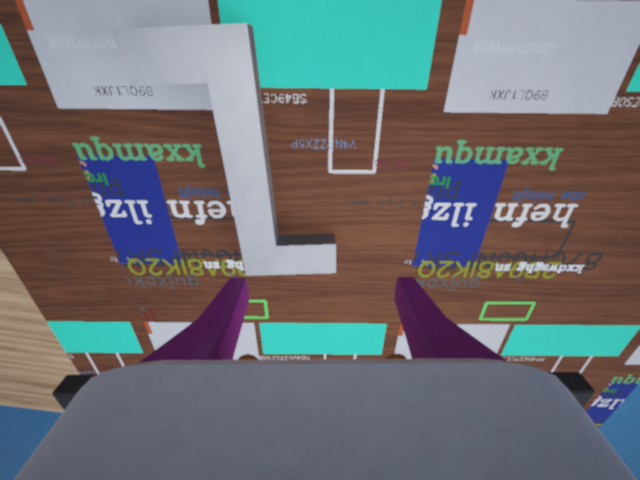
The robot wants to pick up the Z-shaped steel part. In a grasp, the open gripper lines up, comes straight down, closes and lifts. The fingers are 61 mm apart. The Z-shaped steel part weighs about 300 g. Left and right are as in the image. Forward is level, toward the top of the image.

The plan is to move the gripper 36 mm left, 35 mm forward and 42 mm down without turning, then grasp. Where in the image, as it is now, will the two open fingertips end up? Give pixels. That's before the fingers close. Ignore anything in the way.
(181, 175) and (309, 174)

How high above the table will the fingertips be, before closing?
7 mm

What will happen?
It's held firmly, and lifts cleanly.

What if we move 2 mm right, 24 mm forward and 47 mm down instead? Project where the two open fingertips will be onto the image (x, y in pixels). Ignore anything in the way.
(264, 191) and (385, 190)

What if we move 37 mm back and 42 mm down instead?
(270, 291) and (372, 290)

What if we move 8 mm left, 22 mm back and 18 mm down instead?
(243, 299) and (365, 298)

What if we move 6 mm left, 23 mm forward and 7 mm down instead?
(228, 231) and (383, 230)

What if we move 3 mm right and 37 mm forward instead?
(245, 207) and (418, 206)

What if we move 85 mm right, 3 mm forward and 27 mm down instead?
(434, 248) and (559, 247)

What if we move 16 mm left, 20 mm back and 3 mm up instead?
(215, 329) and (353, 328)

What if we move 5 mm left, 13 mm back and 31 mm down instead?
(254, 269) and (370, 269)
